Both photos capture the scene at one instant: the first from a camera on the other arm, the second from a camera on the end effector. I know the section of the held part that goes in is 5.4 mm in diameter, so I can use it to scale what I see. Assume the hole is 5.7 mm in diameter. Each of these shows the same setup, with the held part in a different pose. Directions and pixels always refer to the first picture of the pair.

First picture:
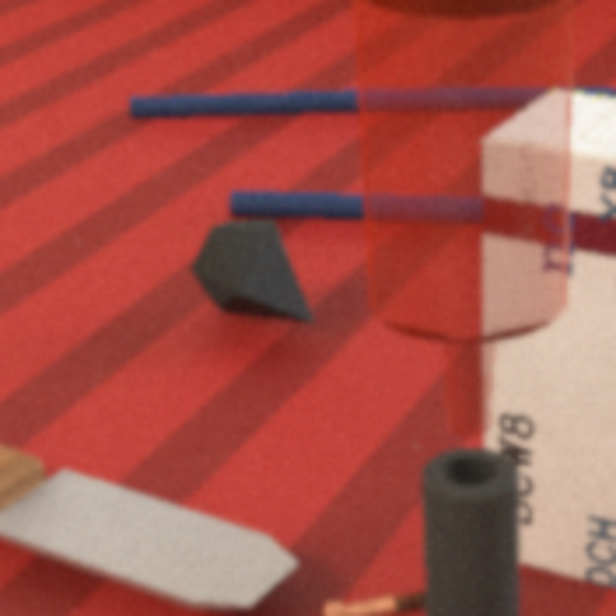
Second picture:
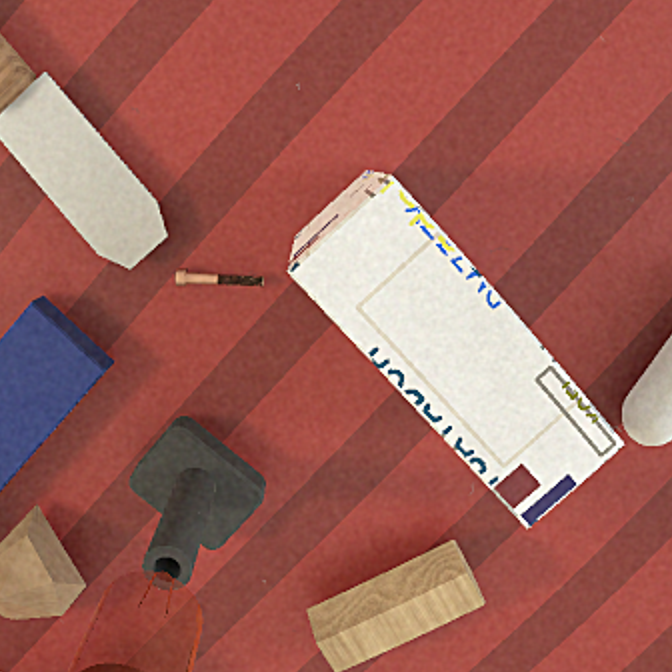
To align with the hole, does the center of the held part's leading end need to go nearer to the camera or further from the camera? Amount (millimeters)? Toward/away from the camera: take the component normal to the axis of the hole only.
0.0 mm
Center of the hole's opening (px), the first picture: (470, 470)
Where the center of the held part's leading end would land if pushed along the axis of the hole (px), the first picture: (470, 470)

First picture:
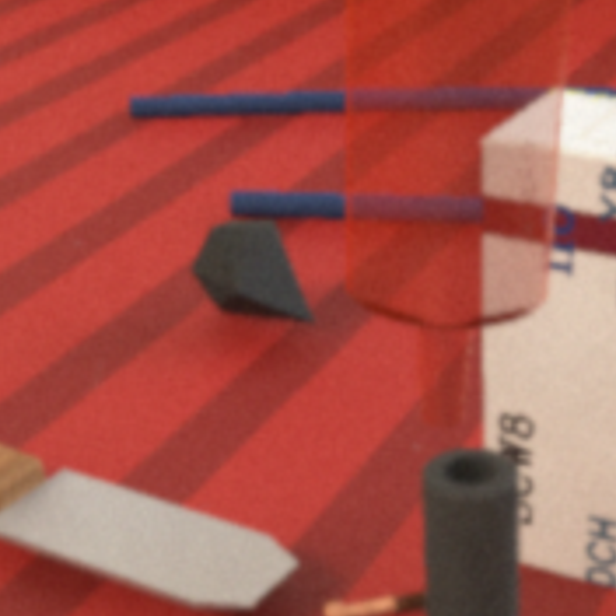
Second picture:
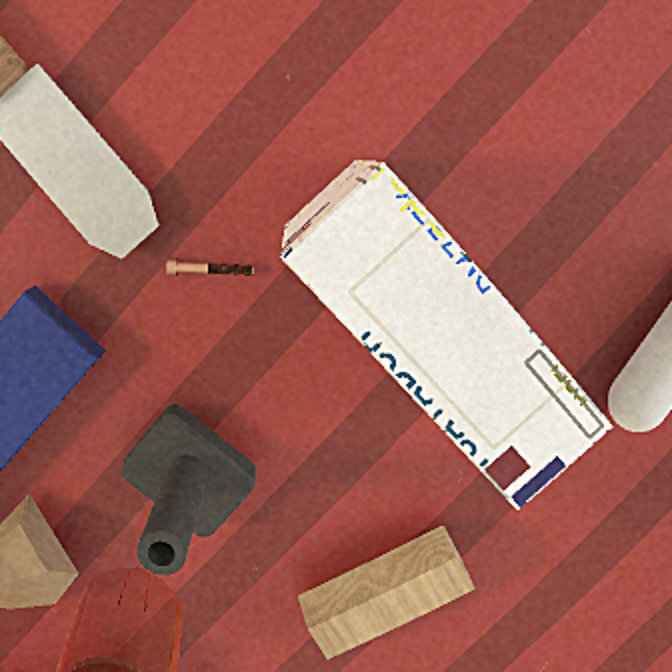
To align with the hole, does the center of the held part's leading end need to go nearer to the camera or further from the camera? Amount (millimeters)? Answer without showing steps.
Further, 2.5 mm
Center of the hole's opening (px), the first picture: (470, 470)
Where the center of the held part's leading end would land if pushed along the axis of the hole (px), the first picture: (442, 483)

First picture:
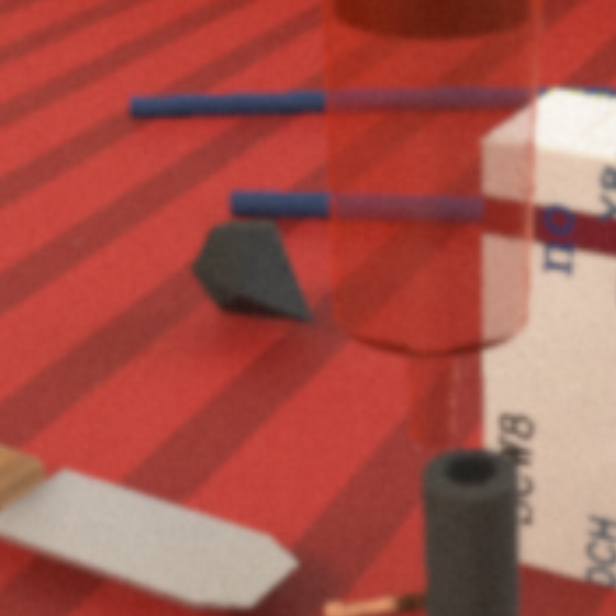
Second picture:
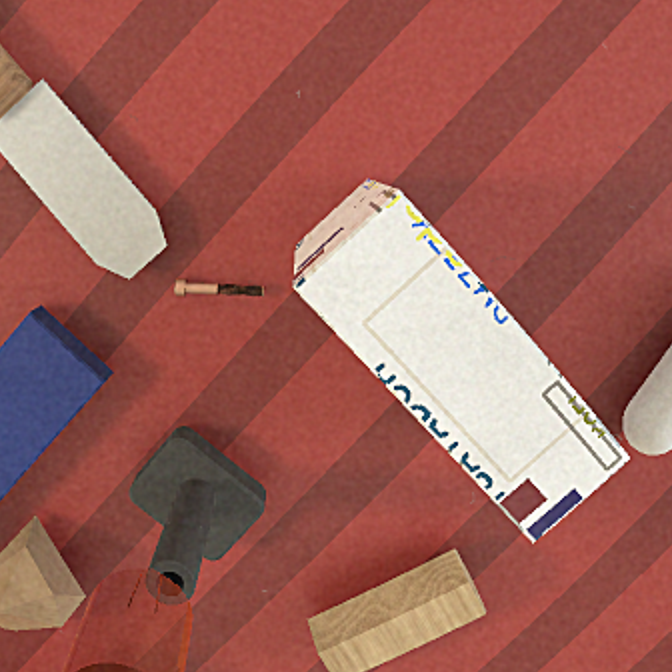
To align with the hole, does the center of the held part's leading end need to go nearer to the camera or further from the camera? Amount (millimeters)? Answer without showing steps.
Nearer, 1.6 mm
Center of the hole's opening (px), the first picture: (470, 470)
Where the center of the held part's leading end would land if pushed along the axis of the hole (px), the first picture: (431, 463)

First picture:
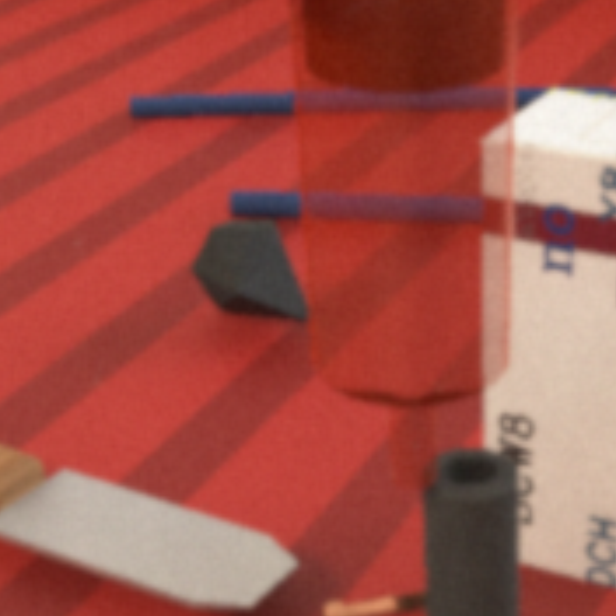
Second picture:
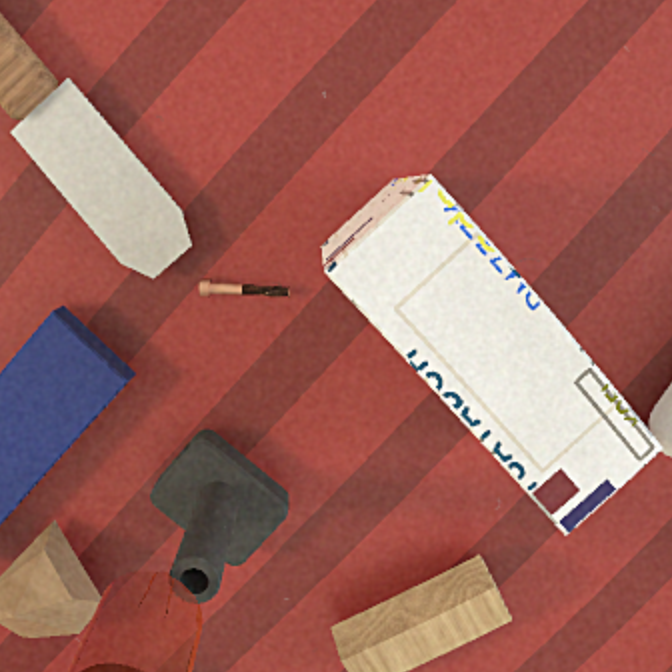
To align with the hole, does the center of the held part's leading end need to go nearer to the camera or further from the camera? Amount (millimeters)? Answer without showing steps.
Further, 1.9 mm
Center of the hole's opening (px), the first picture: (470, 470)
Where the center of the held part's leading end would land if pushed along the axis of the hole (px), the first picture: (414, 481)

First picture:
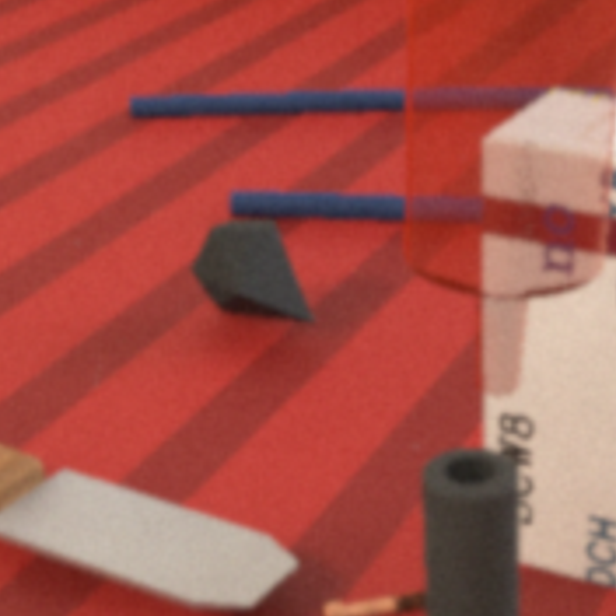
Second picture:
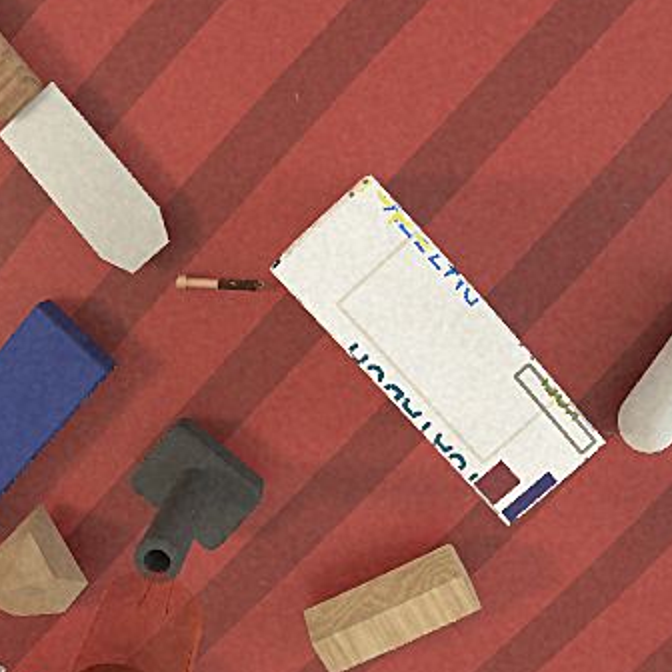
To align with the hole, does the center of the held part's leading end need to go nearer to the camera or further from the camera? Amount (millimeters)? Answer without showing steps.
Nearer, 1.3 mm
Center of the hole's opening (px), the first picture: (470, 470)
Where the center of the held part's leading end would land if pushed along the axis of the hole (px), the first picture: (497, 463)
